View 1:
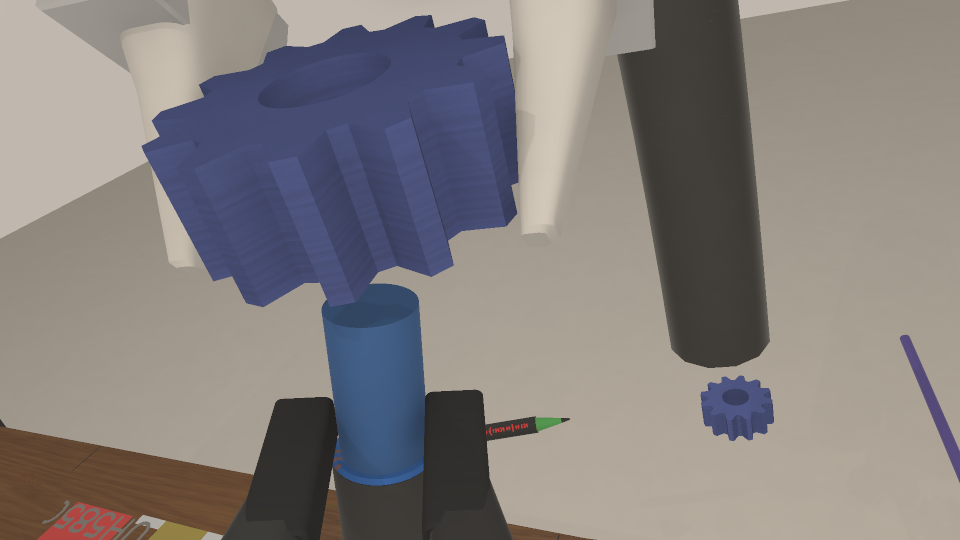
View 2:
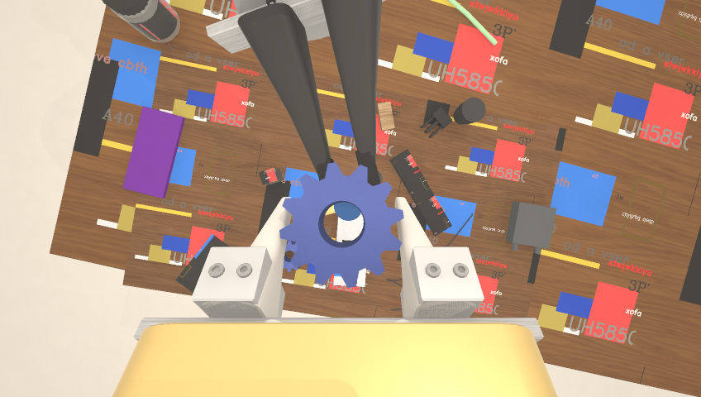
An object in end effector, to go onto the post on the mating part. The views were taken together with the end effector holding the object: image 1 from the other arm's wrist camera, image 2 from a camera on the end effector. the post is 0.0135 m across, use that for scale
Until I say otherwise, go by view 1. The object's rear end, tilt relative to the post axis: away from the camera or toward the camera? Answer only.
Toward
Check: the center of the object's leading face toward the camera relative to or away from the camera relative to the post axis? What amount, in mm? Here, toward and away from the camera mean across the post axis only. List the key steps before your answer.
View 1: leading end at (368, 204), post at (370, 304)
View 2: leading end at (343, 222), post at (348, 206)
Let g be the gap along the axis, d the offset away from view 1's camera, and s the offset to the right in view 1
s ≈ 1.1 mm
In view 1 it looks 13.6 mm out along the axis: 0.89 g + 0.45 d = 13.6
In view 2 it looks 3.0 mm across the axis (right is positive): 0.89 d - 0.46 s = 3.0
Solving: g = 13.3 mm, d = 3.9 mm
Answer: Away, 3.9 mm
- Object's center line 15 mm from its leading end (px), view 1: (332, 101)
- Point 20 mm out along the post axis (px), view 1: (356, 164)
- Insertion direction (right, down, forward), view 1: [0.03, 0.91, 0.41]
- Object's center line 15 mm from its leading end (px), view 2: (342, 223)
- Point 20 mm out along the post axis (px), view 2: (339, 216)
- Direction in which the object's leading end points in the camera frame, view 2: [0.00, 0.07, 1.00]
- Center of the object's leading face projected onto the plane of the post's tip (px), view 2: (348, 215)
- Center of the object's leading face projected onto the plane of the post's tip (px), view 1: (377, 291)
